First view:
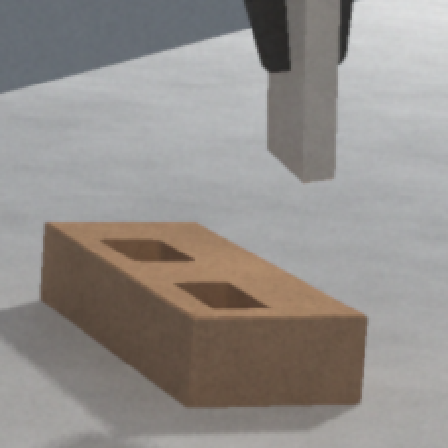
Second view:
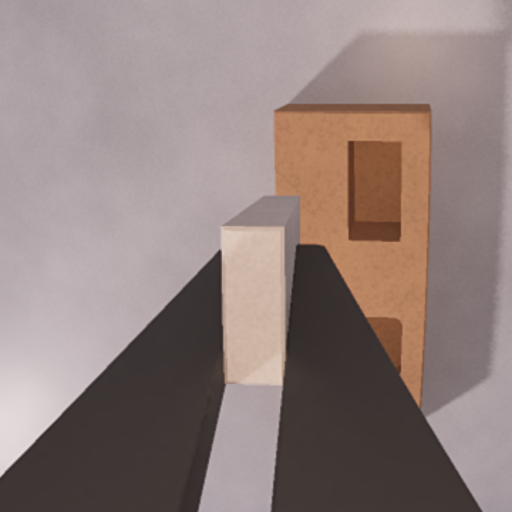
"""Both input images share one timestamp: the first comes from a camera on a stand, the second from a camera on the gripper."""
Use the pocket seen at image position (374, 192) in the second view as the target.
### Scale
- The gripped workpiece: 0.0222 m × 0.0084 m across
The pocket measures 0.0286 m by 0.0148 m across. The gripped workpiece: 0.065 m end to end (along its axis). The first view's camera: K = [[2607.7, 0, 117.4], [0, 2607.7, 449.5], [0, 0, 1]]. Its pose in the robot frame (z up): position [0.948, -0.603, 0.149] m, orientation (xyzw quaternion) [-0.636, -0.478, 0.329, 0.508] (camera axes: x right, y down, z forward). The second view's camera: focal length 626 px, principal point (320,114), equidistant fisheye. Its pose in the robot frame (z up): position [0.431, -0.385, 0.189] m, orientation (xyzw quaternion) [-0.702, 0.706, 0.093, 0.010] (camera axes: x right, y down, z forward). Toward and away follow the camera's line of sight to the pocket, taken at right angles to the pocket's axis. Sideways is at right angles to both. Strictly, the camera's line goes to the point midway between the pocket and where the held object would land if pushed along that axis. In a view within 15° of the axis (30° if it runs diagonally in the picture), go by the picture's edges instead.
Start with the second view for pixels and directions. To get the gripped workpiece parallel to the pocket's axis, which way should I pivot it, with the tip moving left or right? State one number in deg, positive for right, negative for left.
3.3
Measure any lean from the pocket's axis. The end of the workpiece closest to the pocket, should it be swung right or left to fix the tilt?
It should be swung right.
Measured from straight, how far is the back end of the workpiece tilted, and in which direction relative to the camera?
13.0°, toward the camera
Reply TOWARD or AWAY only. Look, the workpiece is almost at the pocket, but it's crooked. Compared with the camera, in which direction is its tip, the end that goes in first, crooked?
AWAY
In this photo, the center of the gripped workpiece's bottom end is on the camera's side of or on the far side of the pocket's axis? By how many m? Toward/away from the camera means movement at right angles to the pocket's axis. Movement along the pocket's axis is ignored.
far side, 0.0129 m
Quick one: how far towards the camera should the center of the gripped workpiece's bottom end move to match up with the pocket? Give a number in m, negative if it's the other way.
0.0129
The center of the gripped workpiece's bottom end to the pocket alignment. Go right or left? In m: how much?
right, 0.0158 m
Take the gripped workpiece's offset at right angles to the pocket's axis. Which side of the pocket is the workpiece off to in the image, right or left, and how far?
Left, 15.8 mm
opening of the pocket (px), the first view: (221,295)
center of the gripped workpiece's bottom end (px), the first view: (300,165)
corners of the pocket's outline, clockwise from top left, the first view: (171,282), (228,282), (273,308), (213,309)
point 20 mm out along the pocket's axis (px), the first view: (227,211)
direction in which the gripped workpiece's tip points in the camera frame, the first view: [0.01, 0.88, 0.47]
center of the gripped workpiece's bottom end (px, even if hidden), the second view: (282,242)
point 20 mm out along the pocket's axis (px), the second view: (369,211)
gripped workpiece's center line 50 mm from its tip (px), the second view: (263,285)
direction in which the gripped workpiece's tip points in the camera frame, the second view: [0.00, 0.06, 1.00]
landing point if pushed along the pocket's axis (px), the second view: (304,208)
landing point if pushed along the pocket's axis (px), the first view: (289,290)
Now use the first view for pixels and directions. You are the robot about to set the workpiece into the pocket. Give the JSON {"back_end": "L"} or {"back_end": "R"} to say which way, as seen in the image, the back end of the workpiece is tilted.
{"back_end": "L"}
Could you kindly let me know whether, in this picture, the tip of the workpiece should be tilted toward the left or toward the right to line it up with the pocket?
The tip should be tilted toward the left.
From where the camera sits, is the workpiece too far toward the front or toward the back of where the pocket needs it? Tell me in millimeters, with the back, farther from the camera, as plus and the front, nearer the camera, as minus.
+12.5 mm
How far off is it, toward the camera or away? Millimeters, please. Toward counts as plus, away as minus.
-12.5 mm
